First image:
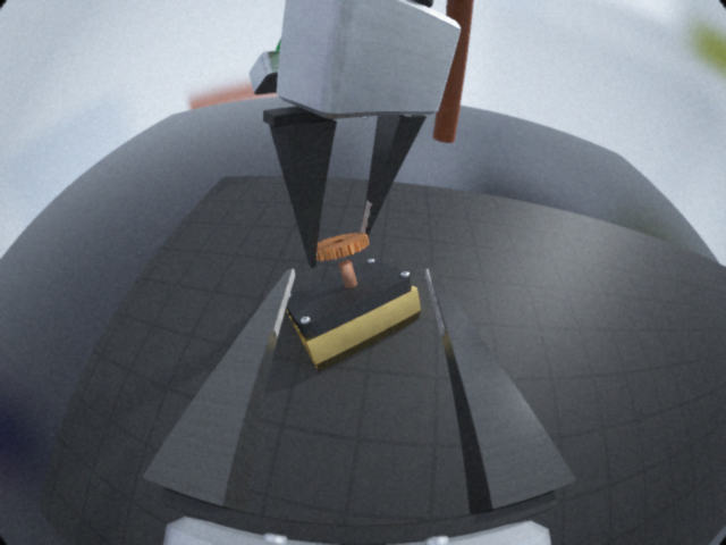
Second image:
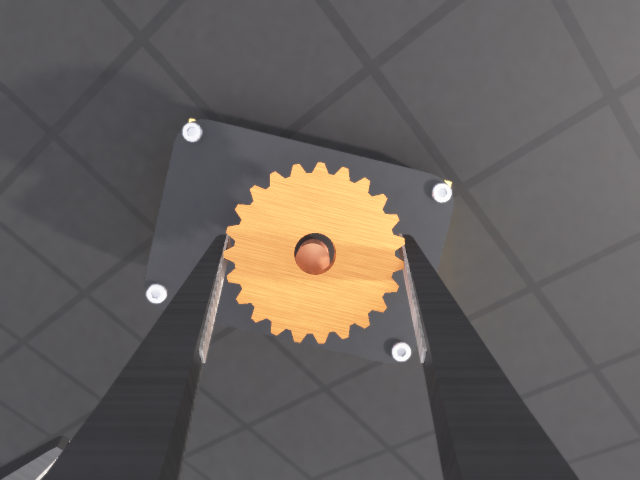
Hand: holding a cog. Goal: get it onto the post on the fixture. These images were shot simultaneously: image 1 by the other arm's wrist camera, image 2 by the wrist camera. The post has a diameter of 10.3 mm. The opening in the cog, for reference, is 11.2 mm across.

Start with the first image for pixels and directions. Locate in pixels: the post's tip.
(344, 263)

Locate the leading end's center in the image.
(339, 250)

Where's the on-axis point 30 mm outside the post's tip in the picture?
(334, 227)

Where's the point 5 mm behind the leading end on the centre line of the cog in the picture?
(338, 244)

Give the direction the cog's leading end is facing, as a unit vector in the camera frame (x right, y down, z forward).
[0.22, 0.92, 0.32]

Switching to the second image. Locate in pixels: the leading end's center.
(314, 251)

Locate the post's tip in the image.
(312, 260)

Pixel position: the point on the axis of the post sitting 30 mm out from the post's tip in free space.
(310, 273)

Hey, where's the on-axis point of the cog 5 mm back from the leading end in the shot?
(314, 253)

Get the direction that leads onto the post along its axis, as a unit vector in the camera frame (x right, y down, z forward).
[0.00, -0.07, 1.00]

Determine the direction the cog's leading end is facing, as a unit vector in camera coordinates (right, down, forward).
[-0.04, -0.05, 1.00]

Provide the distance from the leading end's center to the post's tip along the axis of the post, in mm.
10.3

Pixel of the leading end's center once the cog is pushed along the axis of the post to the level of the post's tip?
(314, 248)

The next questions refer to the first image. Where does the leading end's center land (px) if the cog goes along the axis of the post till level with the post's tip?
(342, 262)

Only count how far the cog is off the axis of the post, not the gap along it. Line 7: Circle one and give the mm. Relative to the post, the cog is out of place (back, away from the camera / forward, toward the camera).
Back, away from the camera, 3.4 mm

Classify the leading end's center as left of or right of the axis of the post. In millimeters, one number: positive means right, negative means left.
-1.3

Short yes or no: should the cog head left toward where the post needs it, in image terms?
No

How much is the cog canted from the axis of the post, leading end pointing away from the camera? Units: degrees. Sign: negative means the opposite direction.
-2

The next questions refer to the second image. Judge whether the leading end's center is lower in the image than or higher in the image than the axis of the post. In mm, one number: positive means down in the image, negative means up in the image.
-3.6

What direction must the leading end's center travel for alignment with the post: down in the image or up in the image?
down
